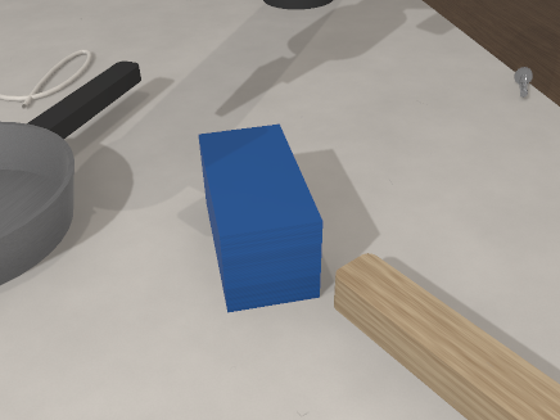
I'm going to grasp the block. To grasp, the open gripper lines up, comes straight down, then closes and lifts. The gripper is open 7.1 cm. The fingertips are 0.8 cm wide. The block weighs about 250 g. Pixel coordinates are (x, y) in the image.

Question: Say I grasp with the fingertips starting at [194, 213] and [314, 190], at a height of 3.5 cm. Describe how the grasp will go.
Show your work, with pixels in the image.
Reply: Way in: clear.
The fingers overlap it by 1.9 cm from their tips.
Width at the pads: 5.2 cm
Once gripped, the pads press on it about 5° from head-on.
Weight: about 250 g
Center of mass: [255, 211], 0.2 cm horizontally from the middle of where it's gripped
The pads can hold that.
Answer: It's held firmly, and lifts cleanly.
